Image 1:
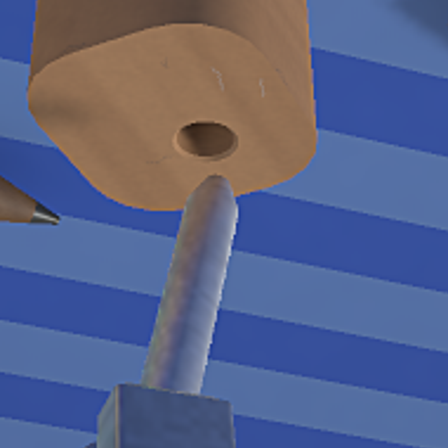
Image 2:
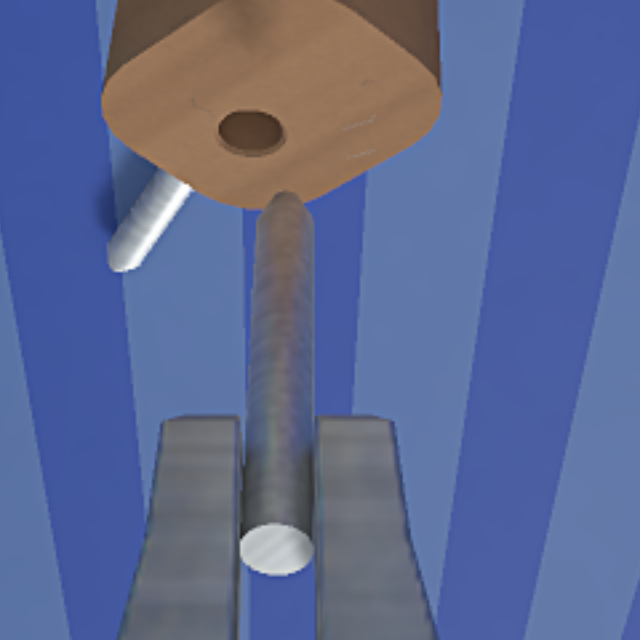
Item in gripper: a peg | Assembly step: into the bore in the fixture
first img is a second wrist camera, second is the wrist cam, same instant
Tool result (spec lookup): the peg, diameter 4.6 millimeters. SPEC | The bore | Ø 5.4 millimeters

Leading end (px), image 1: (217, 183)
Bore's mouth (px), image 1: (205, 142)
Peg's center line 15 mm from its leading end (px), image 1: (183, 330)
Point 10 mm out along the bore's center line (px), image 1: (206, 237)
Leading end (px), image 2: (286, 201)
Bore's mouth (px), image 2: (250, 133)
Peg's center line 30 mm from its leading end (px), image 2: (276, 528)
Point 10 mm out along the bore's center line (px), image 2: (242, 236)
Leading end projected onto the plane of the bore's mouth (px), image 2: (289, 135)
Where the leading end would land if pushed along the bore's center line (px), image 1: (216, 121)
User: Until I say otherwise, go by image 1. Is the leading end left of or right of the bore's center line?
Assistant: Right
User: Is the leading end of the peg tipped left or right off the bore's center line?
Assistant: Right
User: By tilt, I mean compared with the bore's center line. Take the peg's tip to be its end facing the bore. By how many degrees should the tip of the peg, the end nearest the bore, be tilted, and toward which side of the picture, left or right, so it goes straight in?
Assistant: 11° to the left
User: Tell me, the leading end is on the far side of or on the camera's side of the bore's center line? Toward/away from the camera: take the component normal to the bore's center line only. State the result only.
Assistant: Camera's side
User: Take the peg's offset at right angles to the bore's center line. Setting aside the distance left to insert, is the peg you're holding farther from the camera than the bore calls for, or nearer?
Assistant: Nearer
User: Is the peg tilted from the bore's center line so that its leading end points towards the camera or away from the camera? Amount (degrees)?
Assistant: Away, 5 degrees
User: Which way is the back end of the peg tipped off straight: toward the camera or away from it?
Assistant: The back end is tipped toward the camera.
